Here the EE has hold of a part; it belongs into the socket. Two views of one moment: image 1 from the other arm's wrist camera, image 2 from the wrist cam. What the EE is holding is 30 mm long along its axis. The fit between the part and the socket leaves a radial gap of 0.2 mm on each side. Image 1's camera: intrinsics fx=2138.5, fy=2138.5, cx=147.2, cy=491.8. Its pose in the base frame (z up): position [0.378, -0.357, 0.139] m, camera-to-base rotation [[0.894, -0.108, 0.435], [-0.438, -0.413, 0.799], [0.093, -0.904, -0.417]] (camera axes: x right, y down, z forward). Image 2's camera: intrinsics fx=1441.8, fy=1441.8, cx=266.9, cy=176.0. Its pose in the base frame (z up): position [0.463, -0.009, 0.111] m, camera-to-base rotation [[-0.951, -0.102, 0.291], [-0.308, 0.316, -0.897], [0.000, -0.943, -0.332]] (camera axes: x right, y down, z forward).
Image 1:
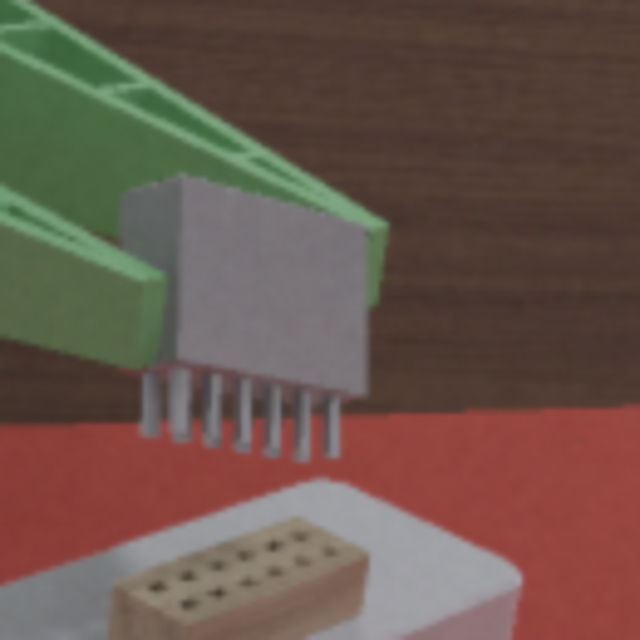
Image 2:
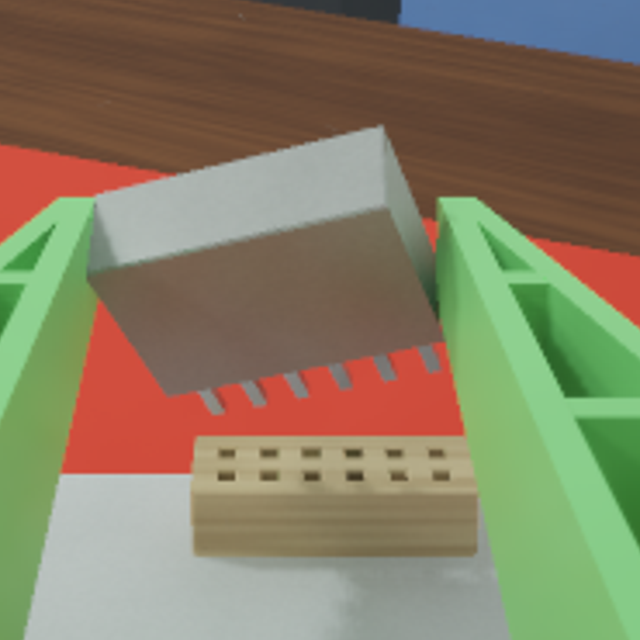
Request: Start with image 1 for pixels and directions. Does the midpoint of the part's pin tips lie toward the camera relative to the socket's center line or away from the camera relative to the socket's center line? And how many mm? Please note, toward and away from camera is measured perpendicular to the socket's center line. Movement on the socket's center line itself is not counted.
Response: 4 mm away
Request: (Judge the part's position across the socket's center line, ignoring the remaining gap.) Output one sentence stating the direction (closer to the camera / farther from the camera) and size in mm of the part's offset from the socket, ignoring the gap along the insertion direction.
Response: The part is 4 mm farther from the camera.
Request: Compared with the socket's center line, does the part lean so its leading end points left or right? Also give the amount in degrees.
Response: 6 deg right
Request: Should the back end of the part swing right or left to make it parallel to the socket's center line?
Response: right
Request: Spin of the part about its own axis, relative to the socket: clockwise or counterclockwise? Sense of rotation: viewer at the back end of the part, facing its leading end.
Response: clockwise
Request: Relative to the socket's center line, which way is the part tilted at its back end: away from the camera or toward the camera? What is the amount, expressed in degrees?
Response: 32 deg away
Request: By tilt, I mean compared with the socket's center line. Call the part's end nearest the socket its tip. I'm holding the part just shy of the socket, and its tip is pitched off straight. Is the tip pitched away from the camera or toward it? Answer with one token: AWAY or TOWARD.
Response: TOWARD
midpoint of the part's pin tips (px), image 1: [242, 446]
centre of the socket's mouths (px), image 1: [245, 567]
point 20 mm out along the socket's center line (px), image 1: [263, 418]
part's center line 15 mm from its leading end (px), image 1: [244, 326]
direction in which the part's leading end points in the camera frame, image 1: [-0.03, 0.99, -0.13]
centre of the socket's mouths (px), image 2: [333, 463]
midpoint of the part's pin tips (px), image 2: [324, 369]
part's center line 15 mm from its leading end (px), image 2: [281, 290]
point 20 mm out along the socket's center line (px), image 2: [335, 310]
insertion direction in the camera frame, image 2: [0.00, 0.94, 0.33]
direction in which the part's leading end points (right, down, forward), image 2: [0.33, 0.66, 0.68]
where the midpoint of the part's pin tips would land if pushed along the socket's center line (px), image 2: [323, 480]
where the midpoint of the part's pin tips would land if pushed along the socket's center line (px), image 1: [229, 552]
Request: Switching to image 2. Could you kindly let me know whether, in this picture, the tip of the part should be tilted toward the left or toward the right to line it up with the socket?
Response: The tip should be tilted toward the left.
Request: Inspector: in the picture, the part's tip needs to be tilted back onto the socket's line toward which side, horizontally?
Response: Left
